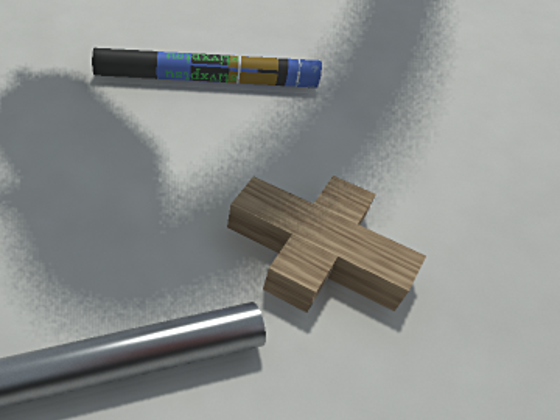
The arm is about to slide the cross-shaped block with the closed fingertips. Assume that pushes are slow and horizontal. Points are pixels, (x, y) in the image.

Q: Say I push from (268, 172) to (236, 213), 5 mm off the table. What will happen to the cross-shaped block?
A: It slides, and turns counterclockwise by about 20° (seen from above).
